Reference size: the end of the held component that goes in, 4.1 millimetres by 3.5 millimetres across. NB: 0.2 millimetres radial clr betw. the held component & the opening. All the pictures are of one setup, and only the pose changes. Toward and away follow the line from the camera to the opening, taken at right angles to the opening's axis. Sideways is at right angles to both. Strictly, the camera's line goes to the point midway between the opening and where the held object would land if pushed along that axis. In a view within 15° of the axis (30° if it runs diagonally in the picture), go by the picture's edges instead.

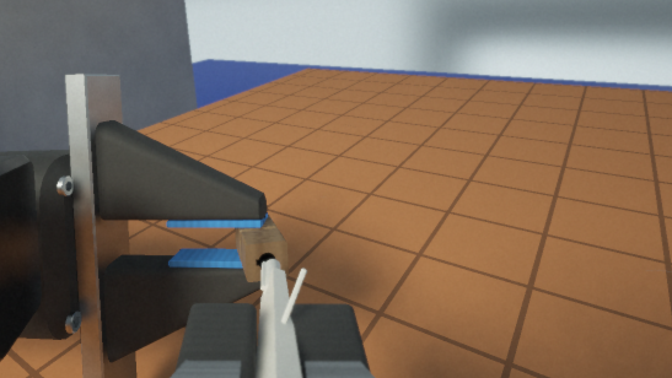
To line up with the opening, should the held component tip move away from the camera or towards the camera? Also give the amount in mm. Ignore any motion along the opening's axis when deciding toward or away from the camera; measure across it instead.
1 mm away
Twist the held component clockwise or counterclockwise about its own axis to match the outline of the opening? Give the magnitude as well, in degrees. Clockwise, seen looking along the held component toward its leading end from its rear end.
24 deg counterclockwise
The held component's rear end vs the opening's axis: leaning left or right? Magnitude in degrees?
10 deg left
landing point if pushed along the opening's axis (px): (267, 256)
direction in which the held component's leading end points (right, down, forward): [0.00, -0.03, 1.00]

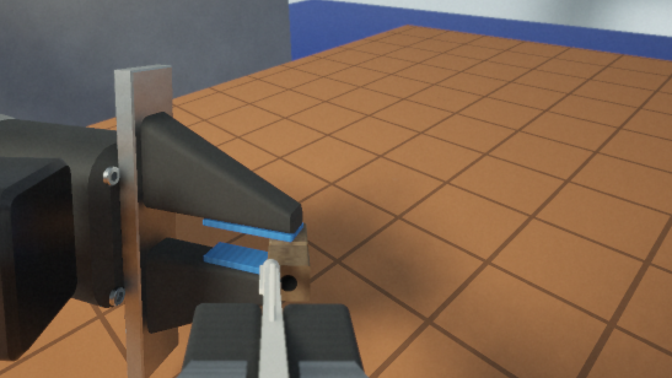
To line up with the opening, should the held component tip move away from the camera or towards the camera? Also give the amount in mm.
6 mm away
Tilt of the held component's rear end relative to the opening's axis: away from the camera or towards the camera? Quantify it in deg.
7 deg towards
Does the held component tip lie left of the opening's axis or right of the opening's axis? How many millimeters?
4 mm left
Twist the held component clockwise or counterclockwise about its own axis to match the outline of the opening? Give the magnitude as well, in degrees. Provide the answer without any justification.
0 deg
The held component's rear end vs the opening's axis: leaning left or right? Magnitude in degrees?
2 deg right
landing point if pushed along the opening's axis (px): (271, 258)
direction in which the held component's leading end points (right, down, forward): [0.00, -0.03, 1.00]

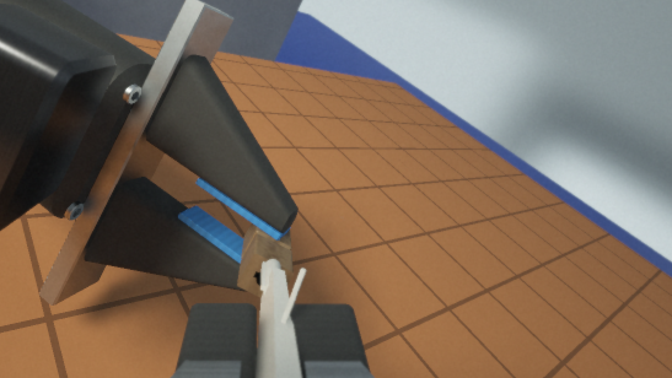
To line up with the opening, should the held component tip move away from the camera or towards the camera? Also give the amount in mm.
3 mm away
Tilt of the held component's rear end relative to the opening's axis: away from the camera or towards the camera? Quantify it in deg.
7 deg towards
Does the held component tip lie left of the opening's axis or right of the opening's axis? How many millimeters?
1 mm right
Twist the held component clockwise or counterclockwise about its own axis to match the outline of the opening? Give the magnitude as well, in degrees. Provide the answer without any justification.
8 deg clockwise
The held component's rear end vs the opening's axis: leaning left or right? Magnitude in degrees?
1 deg right
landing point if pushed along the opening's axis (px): (272, 266)
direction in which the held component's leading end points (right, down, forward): [0.00, -0.03, 1.00]

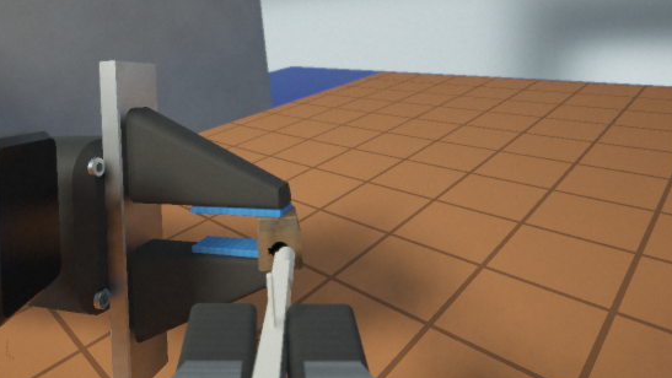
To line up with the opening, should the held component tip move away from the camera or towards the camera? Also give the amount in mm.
0 mm
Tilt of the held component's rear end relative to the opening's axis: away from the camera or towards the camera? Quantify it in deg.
8 deg away
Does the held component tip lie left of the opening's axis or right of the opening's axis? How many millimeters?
1 mm right
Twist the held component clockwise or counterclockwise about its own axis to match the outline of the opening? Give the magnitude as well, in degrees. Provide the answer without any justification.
0 deg
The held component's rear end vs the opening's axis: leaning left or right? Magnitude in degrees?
6 deg left
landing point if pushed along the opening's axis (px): (285, 249)
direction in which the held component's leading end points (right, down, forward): [0.09, -0.15, 0.98]

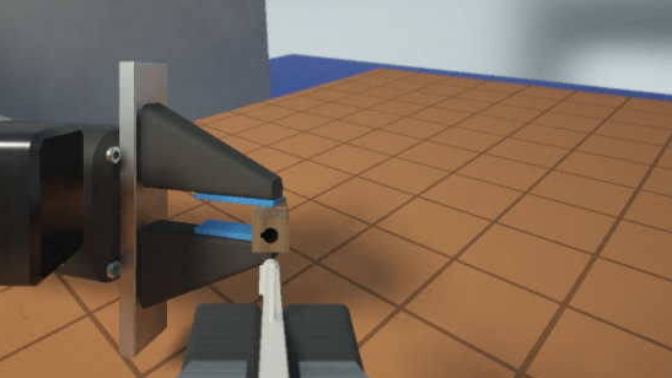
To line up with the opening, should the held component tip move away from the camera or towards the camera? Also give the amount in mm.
0 mm
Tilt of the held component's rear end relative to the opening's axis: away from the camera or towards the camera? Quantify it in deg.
0 deg
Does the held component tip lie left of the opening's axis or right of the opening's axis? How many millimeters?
0 mm
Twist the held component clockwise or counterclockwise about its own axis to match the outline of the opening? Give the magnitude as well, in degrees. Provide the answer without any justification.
0 deg
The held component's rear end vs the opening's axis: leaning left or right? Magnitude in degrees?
0 deg
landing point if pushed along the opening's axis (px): (270, 235)
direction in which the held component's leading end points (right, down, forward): [0.00, -0.03, 1.00]

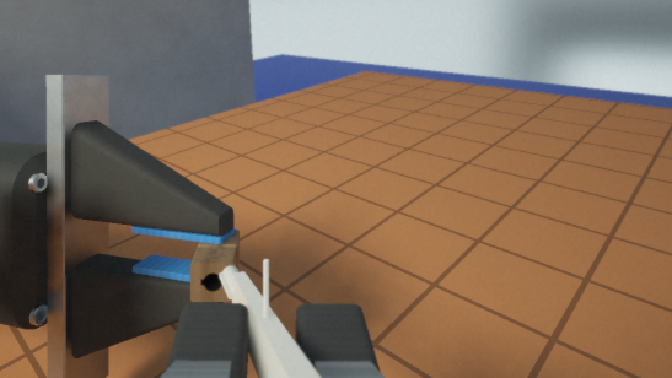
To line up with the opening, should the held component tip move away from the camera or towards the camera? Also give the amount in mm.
4 mm away
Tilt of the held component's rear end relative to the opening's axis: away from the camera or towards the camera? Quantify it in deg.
5 deg towards
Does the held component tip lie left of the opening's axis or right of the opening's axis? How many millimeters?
3 mm right
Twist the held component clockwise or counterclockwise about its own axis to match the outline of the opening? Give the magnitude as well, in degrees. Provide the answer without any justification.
0 deg
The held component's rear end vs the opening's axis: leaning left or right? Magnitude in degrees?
13 deg right
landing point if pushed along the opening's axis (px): (231, 268)
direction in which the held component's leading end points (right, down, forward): [-0.27, 0.02, 0.96]

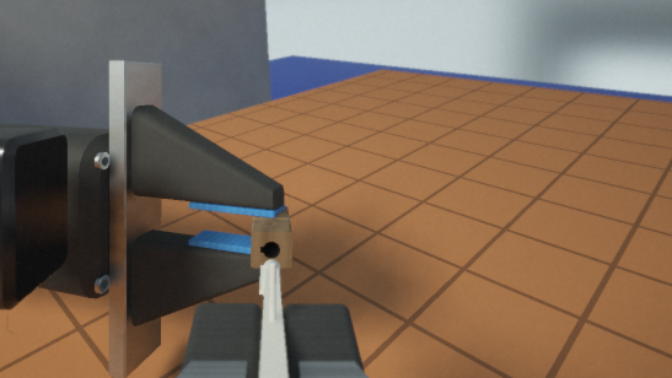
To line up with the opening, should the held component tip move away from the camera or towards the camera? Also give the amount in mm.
0 mm
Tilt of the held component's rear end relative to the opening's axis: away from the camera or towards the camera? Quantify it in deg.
0 deg
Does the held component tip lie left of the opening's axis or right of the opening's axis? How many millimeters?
0 mm
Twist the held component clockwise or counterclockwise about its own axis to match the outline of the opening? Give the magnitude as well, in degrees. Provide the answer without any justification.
0 deg
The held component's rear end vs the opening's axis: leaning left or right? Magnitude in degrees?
0 deg
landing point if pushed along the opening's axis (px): (271, 250)
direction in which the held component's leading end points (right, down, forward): [0.00, -0.02, 1.00]

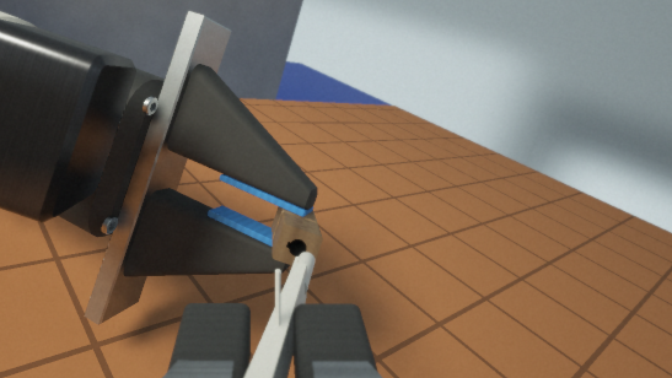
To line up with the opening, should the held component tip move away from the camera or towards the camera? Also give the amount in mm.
0 mm
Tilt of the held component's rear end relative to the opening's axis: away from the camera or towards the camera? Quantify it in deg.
2 deg away
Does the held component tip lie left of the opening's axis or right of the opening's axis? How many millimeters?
1 mm right
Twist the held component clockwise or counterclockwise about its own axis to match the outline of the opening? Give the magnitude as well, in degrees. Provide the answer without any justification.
19 deg clockwise
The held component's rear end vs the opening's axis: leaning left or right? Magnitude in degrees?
14 deg left
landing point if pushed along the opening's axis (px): (303, 245)
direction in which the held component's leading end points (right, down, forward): [0.22, -0.10, 0.97]
